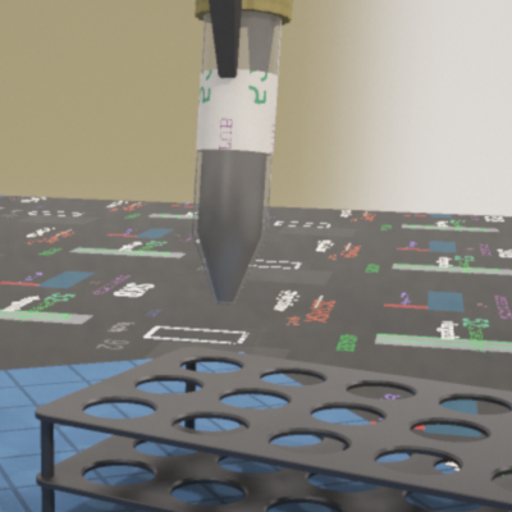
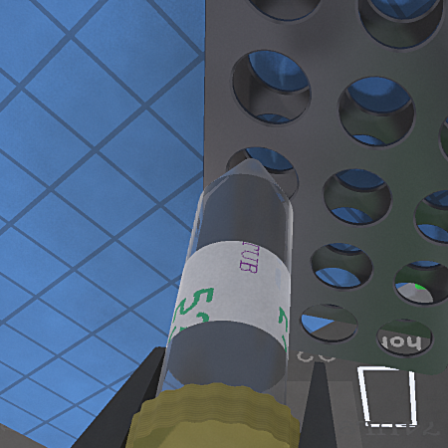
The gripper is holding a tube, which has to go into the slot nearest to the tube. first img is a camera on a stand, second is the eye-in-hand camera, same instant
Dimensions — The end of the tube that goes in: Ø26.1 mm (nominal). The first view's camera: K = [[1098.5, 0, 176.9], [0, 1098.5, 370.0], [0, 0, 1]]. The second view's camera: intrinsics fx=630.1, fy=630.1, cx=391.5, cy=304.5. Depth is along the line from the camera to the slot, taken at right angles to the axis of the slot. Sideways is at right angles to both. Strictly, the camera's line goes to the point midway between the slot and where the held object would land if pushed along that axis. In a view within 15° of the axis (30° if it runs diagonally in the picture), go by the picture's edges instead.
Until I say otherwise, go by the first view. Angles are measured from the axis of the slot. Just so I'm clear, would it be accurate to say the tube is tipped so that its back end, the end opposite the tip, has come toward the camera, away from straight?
No
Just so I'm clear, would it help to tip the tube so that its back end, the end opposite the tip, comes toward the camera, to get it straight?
Yes
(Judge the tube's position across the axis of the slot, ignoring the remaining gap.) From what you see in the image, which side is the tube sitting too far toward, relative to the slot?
The right
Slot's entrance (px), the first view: [209, 423]
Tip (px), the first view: [225, 303]
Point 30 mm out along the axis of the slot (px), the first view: [212, 340]
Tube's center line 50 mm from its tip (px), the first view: [234, 157]
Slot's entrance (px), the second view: [270, 90]
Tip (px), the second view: [251, 167]
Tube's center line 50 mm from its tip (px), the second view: [238, 277]
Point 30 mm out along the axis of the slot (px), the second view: [252, 134]
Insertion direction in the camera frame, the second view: [0.05, -0.70, 0.71]
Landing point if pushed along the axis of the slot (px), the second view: [277, 100]
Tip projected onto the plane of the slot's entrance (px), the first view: [221, 422]
